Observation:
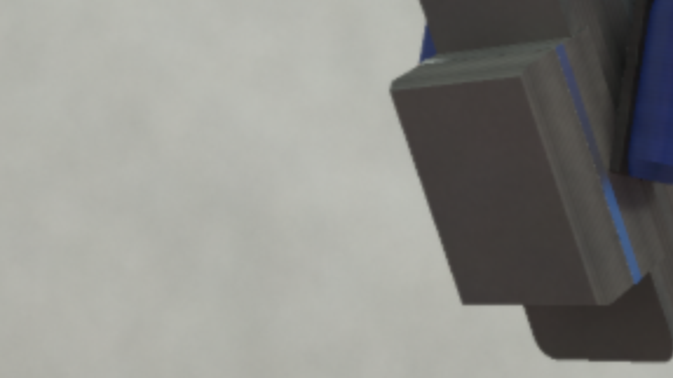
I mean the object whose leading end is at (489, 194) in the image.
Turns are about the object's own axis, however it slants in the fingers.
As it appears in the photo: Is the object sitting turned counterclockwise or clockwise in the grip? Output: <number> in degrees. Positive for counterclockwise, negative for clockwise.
12.5
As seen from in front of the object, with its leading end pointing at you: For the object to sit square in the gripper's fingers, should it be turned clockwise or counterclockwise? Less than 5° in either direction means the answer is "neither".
clockwise
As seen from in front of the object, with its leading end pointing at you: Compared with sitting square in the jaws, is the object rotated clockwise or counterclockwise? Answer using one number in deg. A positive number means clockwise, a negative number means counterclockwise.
-12.5
